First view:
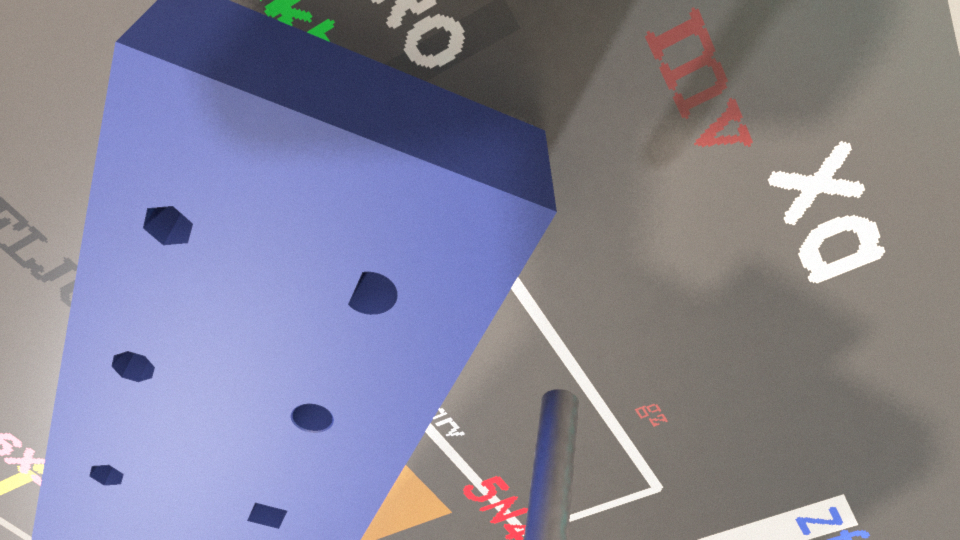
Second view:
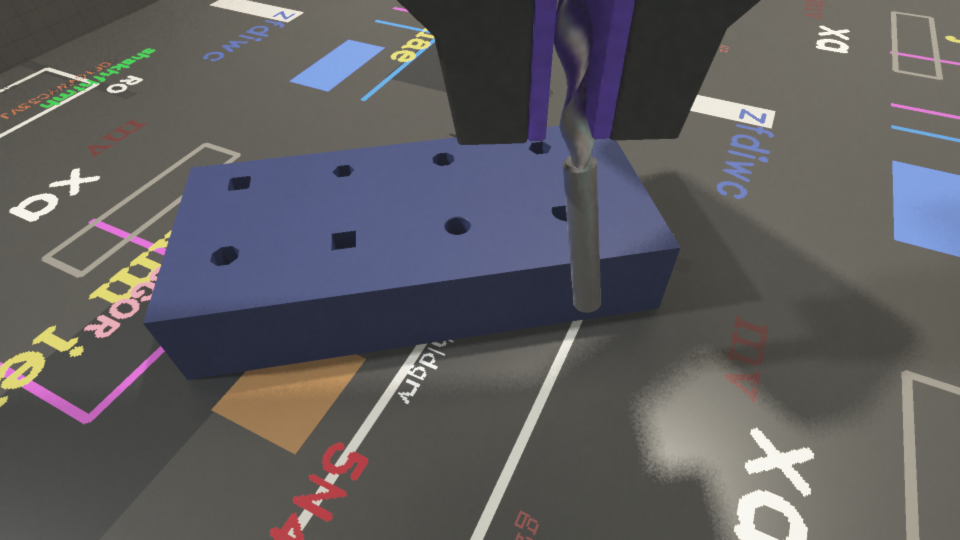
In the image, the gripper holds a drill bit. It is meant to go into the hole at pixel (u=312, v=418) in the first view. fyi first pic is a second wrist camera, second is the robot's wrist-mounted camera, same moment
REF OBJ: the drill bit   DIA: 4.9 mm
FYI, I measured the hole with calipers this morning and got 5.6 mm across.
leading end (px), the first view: (560, 398)
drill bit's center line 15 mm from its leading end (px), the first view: (550, 497)
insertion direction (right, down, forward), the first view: [0.00, -0.60, 0.80]
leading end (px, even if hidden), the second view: (587, 304)
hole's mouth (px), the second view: (457, 225)
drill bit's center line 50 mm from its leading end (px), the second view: (571, 21)
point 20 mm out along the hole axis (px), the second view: (452, 147)
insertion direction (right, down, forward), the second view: [0.02, 0.68, 0.74]
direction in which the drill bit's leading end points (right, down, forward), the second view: [0.17, 0.73, 0.66]
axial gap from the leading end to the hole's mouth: 3 mm
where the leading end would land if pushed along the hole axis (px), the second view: (585, 313)
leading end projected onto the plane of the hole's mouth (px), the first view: (558, 384)
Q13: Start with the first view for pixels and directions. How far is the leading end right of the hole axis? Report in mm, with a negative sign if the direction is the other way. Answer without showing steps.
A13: 33
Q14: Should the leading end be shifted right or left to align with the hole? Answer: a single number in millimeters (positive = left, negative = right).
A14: 33
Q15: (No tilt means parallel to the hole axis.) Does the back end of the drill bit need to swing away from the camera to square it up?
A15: No
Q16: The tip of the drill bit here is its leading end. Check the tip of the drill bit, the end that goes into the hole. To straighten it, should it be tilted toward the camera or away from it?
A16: Away from it
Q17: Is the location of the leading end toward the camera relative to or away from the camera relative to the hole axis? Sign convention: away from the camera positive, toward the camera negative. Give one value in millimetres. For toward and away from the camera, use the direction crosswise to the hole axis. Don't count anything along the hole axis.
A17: -9
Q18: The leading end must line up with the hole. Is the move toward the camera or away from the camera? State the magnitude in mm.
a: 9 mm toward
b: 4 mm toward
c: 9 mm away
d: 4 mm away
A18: c
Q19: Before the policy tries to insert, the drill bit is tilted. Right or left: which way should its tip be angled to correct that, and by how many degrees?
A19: Left, 8.6 degrees
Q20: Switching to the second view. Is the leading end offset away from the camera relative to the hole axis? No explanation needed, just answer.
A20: no
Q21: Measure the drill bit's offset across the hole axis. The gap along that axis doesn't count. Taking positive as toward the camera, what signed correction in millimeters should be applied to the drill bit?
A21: -23 mm
